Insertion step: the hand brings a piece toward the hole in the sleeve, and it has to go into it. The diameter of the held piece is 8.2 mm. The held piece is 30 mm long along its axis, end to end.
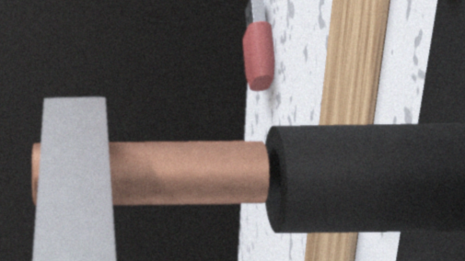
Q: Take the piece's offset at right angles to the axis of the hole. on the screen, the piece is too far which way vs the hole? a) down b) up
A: b

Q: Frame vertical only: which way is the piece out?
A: Toward the top

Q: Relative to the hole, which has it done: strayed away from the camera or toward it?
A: toward
